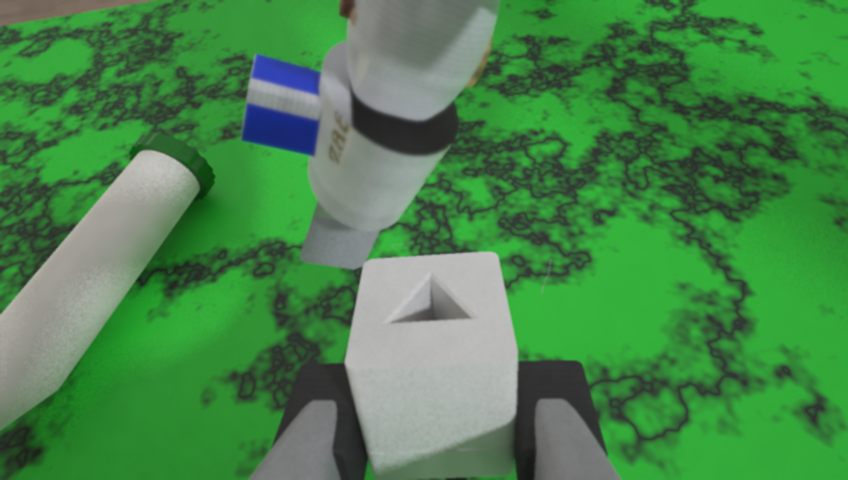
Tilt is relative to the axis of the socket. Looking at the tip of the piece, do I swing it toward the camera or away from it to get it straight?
Toward

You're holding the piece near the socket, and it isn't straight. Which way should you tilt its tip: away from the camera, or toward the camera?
toward

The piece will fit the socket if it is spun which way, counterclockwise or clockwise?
clockwise

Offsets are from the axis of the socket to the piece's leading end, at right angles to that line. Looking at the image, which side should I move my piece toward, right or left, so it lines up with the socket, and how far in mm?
Right, 13 mm

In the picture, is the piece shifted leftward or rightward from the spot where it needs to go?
It's shifted leftward.

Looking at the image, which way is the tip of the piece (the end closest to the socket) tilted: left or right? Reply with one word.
left

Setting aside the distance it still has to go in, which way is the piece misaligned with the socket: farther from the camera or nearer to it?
Farther

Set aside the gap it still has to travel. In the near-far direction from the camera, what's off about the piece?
It's too far from the camera.

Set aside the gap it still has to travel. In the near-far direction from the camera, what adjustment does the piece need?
Move it nearer the camera.
